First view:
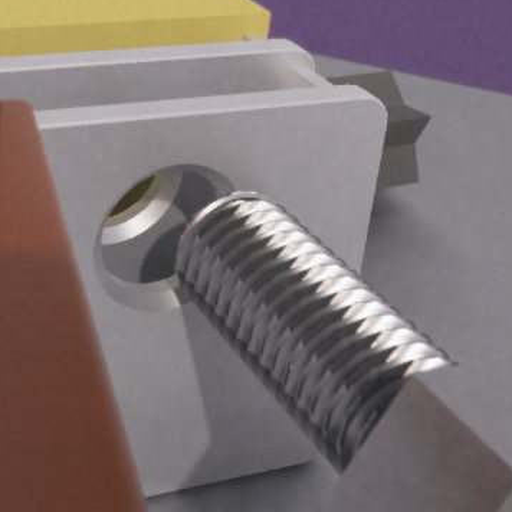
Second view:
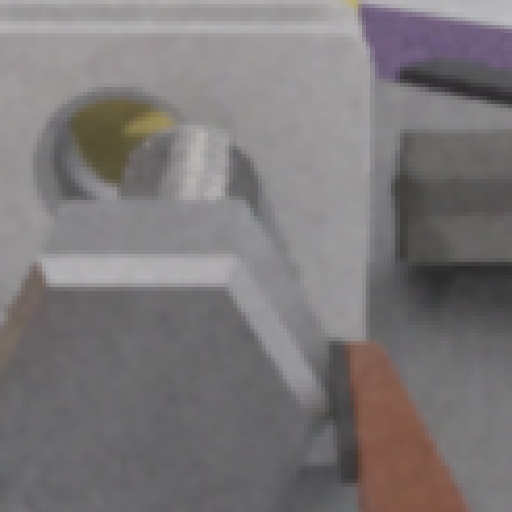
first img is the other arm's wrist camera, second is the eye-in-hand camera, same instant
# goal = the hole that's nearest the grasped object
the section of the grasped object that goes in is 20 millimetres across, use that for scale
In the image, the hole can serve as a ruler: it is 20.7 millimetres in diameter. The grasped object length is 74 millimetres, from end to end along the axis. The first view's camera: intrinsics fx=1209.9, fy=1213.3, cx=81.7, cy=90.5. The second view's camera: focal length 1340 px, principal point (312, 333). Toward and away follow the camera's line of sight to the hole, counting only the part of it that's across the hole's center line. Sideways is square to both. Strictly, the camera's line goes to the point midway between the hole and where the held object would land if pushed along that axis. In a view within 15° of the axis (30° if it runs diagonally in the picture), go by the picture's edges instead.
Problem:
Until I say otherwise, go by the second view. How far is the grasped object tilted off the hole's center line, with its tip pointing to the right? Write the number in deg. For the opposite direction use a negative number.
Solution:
0

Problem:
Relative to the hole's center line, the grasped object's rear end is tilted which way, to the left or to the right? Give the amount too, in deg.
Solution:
0°
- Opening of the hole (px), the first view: (170, 239)
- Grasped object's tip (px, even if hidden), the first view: (229, 246)
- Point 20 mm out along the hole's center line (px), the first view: (233, 310)
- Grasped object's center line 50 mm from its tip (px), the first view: (428, 450)
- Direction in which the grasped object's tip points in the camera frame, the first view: [-0.36, -0.37, 0.86]
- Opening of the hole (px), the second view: (120, 172)
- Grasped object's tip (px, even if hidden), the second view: (192, 189)
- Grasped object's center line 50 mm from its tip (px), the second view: (164, 321)
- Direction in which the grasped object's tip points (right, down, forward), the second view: [-0.02, -0.39, 0.92]
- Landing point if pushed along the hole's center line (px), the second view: (192, 188)
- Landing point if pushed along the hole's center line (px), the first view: (229, 245)

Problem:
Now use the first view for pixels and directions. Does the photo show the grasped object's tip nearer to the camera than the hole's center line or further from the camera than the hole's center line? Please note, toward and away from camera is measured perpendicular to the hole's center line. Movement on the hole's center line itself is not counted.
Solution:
Further
